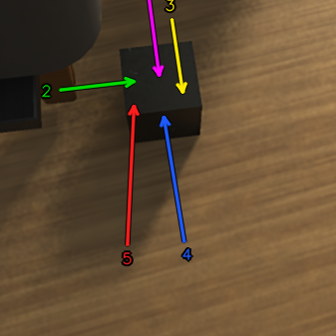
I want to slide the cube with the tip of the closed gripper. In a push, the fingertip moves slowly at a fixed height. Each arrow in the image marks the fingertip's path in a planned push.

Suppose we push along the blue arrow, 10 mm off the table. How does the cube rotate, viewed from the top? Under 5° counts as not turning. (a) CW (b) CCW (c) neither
c
